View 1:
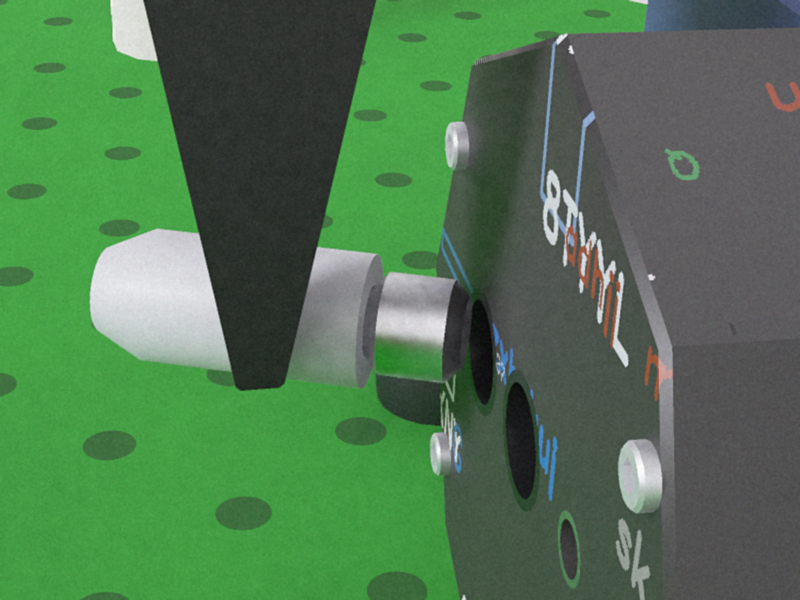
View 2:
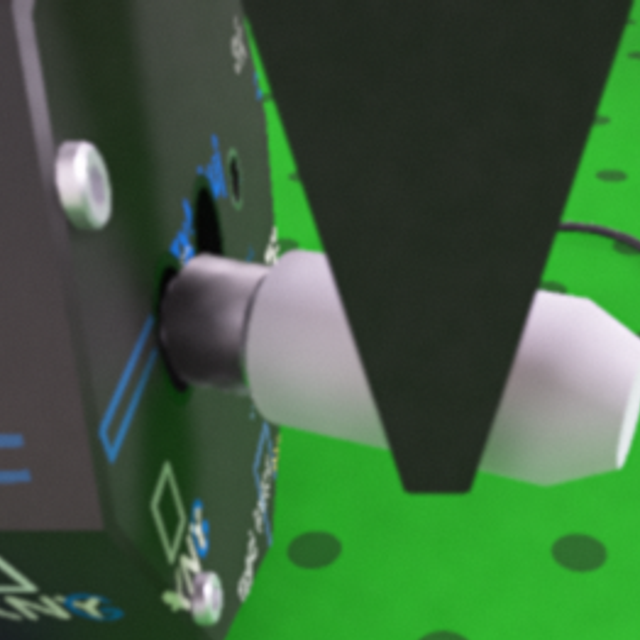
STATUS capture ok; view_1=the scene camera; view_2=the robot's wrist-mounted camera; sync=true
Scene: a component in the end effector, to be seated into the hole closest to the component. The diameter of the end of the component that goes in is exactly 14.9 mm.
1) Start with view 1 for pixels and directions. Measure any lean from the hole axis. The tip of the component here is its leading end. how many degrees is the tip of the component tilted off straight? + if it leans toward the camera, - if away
+18°

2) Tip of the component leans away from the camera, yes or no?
No

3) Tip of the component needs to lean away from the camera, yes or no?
Yes

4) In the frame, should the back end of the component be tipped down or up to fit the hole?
down

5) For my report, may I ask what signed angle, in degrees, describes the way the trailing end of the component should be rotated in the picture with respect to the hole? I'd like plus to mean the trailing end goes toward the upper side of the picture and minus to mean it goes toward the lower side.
-11°

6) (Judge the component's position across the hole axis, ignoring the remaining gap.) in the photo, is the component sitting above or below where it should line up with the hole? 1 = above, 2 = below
1
